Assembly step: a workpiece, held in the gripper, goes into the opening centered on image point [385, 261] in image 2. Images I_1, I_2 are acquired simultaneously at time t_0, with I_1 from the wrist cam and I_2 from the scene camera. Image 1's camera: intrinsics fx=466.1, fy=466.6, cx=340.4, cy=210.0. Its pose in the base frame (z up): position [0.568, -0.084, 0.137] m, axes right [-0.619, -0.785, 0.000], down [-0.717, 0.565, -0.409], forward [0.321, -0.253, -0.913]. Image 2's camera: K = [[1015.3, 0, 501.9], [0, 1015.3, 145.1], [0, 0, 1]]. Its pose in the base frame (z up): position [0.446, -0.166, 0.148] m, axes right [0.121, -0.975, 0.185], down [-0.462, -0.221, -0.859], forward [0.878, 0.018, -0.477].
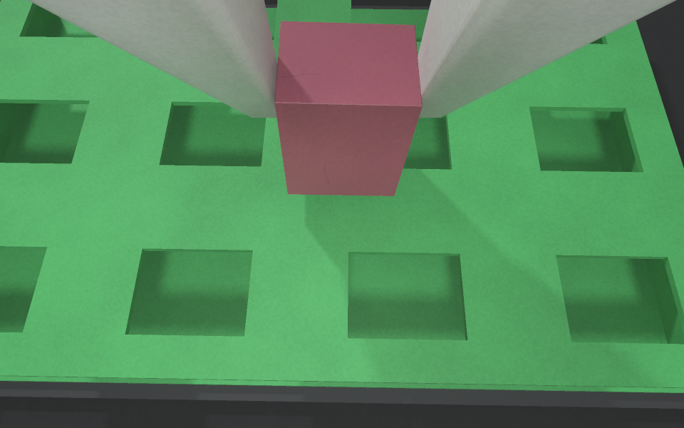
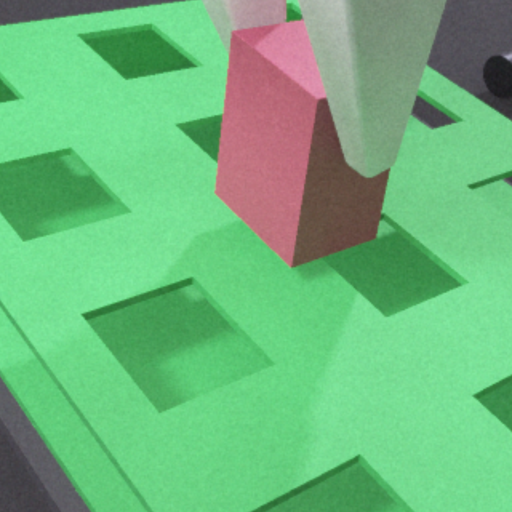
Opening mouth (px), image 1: (399,135)
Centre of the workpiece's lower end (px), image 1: (341,160)
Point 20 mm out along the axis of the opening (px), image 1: (408,91)
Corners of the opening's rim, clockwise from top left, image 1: (350,104), (446,105), (451,169), (349,167)
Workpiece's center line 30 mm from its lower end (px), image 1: (346,86)
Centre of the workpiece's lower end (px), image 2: (295,216)
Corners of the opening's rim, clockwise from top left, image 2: (301,240), (384,212), (469,282), (386,317)
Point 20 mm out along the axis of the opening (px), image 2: (398,179)
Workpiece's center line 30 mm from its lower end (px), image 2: (314,89)
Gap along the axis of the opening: 5 mm
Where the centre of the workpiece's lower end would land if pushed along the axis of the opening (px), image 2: (293,235)
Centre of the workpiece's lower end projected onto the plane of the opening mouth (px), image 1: (341,169)

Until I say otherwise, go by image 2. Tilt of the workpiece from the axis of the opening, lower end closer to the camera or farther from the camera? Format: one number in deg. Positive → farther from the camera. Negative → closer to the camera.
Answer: 1

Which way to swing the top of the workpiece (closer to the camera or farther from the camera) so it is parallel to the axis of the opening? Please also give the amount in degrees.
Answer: Farther, 1°

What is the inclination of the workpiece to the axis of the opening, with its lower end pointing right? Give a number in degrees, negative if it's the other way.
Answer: -2

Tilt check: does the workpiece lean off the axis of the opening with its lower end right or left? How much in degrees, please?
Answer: Left, 2°

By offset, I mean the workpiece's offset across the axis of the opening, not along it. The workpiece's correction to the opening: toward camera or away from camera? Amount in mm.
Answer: Toward camera, 5 mm.

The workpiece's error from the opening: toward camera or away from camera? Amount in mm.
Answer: Away from camera, 5 mm.

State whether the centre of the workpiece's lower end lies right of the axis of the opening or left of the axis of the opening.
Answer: Left

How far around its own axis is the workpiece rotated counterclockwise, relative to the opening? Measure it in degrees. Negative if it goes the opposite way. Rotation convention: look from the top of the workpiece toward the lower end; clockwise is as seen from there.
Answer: 1

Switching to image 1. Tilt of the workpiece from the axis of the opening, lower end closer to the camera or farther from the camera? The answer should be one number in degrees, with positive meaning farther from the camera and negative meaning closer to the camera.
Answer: -1
